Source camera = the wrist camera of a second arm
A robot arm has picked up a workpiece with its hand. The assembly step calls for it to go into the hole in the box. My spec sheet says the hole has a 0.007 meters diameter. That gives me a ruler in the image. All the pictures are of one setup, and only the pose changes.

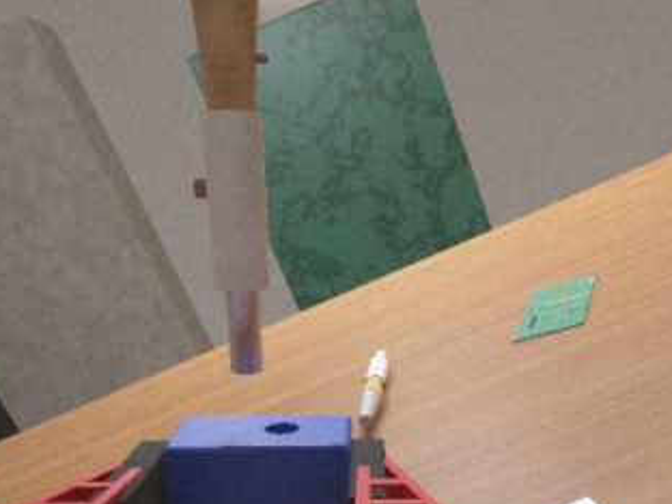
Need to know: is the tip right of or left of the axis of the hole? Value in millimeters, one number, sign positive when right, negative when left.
-6
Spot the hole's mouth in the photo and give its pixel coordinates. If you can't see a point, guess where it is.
[282, 428]
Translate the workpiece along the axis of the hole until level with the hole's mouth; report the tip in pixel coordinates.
[250, 421]
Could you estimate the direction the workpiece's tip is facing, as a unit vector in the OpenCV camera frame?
[0.00, 0.94, 0.34]

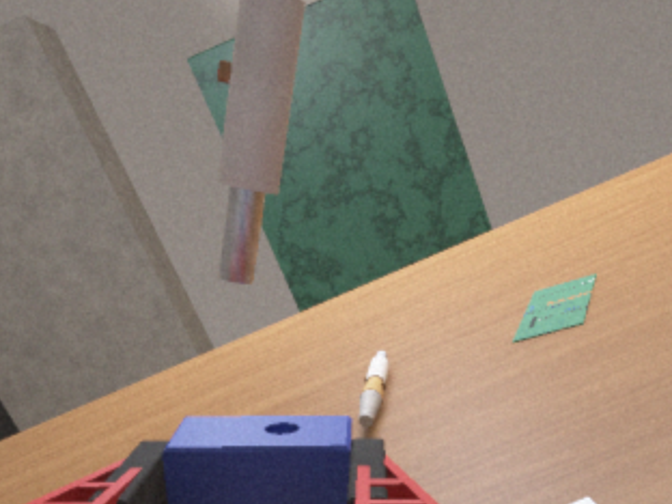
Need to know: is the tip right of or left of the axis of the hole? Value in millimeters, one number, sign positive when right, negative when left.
-7
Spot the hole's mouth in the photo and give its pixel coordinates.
[282, 428]
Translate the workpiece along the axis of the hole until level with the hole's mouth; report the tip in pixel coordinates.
[246, 430]
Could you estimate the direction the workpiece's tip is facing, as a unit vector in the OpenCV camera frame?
[-0.19, 0.93, 0.31]

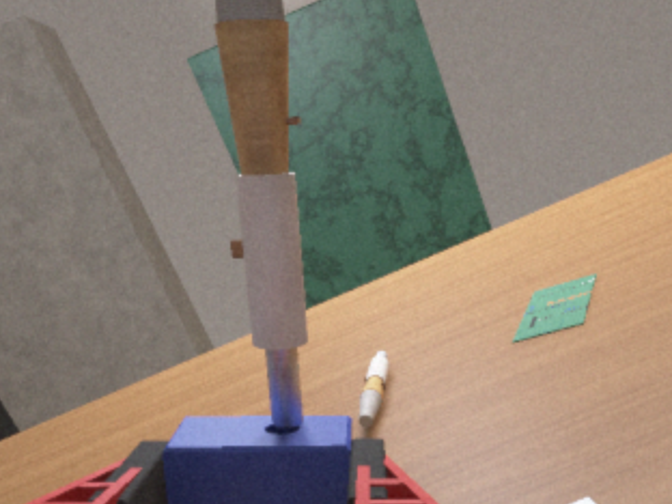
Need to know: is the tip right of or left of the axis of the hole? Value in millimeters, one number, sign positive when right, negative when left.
1
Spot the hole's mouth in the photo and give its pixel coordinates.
[282, 428]
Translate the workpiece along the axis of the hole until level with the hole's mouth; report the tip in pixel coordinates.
[288, 424]
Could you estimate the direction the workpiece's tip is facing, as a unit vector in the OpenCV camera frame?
[0.04, 0.93, 0.37]

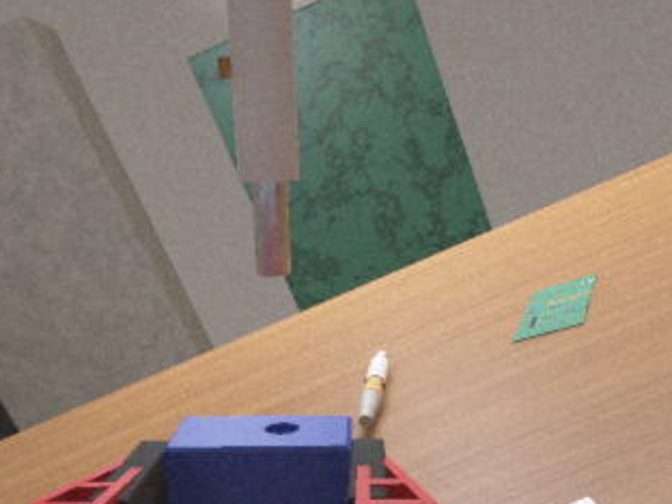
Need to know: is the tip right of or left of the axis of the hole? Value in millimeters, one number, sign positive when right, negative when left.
0
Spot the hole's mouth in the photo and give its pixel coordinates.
[282, 428]
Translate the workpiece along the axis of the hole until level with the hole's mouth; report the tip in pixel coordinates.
[282, 428]
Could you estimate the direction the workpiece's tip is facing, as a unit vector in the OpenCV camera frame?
[0.00, 0.93, 0.38]

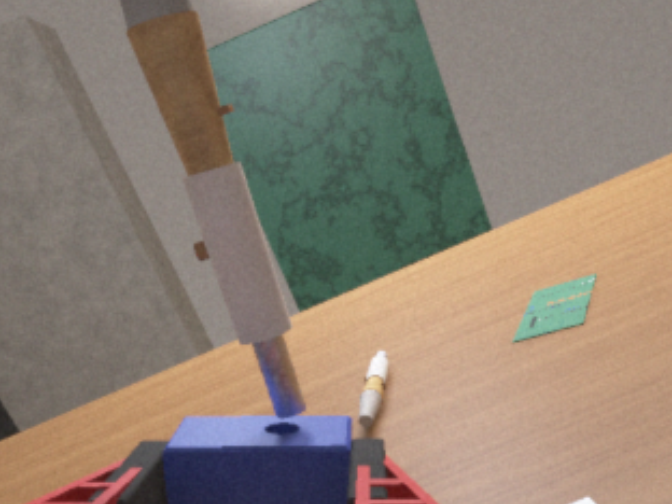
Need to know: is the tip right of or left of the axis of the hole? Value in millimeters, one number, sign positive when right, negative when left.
2
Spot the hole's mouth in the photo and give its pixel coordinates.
[282, 428]
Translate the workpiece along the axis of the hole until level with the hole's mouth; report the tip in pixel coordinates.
[292, 424]
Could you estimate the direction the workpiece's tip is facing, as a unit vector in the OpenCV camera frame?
[0.26, 0.89, 0.37]
